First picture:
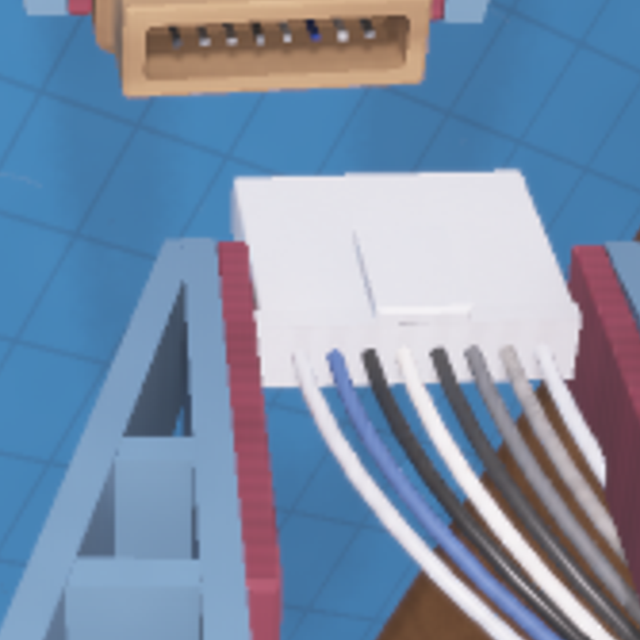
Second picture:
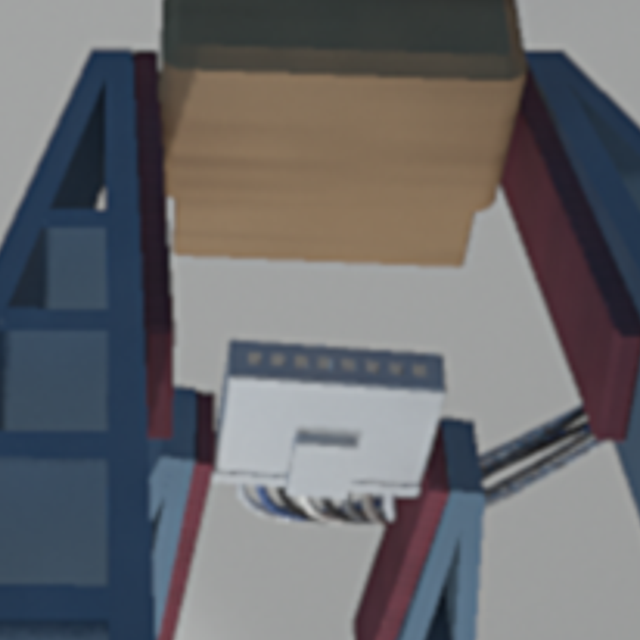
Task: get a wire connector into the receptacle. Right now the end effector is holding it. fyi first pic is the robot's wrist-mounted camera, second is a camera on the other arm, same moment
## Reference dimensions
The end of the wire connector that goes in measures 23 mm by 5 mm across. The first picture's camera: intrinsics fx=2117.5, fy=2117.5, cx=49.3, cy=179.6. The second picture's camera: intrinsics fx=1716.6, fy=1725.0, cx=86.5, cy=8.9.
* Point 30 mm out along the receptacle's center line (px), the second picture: (295, 396)
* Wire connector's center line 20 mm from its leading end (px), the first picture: (420, 351)
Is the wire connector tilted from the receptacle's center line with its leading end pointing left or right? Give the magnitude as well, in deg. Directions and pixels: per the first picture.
Right, 1.9°
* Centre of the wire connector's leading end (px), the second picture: (337, 364)
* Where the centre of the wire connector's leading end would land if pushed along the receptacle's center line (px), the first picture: (320, 47)
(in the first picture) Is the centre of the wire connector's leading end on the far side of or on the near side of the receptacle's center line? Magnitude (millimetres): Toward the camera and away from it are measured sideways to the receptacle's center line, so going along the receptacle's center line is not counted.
Far side, 1 mm
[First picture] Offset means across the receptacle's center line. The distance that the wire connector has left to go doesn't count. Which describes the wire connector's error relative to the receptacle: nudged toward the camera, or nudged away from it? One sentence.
It's nudged away from the camera.
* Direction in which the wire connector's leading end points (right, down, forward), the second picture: [0.03, -0.73, -0.69]
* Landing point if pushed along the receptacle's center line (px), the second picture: (357, 225)
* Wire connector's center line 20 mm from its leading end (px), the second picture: (315, 467)
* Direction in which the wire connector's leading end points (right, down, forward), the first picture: [-0.04, -0.55, 0.84]
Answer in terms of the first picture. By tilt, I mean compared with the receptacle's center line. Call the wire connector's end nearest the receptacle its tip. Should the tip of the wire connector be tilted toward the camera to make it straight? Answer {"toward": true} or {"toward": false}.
{"toward": true}
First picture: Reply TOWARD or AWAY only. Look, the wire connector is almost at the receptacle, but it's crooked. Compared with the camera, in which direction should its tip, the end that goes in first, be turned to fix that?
TOWARD
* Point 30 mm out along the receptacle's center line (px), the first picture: (341, 247)
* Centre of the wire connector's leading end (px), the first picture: (374, 198)
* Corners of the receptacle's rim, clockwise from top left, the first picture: (145, 26), (410, 14), (405, 69), (144, 81)
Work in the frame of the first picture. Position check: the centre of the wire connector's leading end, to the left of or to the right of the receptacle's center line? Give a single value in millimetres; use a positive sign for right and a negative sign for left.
+4
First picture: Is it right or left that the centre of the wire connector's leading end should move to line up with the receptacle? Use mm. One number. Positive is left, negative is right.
+4
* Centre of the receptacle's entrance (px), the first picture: (276, 48)
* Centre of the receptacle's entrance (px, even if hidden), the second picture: (316, 224)
